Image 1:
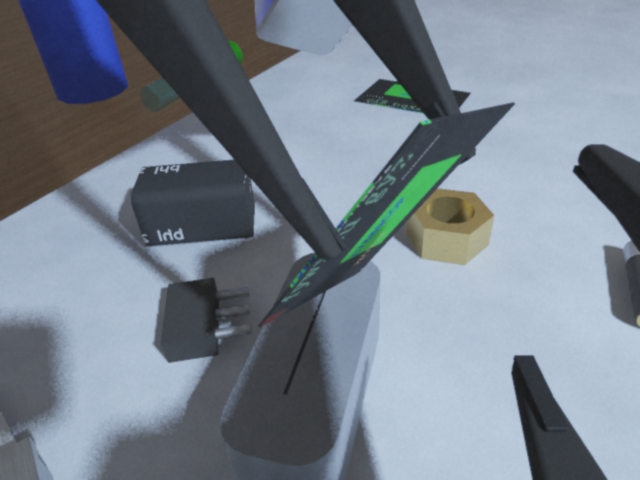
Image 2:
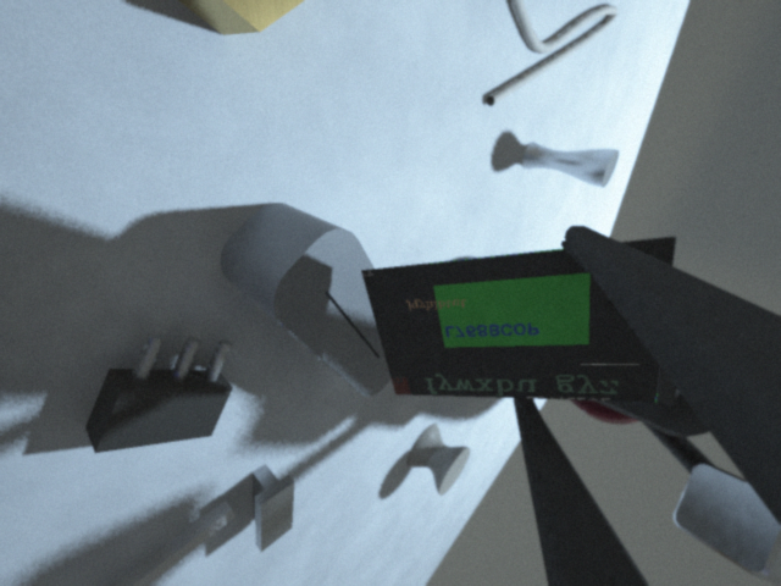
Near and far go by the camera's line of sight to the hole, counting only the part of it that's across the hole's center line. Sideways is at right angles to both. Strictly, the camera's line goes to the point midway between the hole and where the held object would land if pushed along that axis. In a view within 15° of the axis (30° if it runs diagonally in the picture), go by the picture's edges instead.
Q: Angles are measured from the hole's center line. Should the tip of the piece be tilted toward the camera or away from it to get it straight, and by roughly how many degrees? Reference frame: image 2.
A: Away from the camera, 6°
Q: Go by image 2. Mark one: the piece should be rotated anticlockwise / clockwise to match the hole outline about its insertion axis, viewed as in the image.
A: anticlockwise
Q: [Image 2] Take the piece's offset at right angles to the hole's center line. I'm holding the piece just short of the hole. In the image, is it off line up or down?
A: up
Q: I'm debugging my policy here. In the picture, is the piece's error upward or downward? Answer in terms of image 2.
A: Upward
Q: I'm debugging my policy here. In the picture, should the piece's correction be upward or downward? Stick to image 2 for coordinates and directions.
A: Downward
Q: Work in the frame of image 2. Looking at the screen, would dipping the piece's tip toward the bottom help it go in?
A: No
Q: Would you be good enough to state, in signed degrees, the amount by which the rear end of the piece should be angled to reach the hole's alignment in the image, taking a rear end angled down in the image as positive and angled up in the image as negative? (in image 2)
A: +32°
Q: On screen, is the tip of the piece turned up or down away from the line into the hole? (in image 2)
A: down
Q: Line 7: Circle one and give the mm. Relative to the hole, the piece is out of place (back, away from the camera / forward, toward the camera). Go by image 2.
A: Forward, toward the camera, 4 mm
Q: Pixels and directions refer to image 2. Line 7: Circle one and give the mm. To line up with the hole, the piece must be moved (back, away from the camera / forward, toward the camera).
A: Back, away from the camera, 4 mm
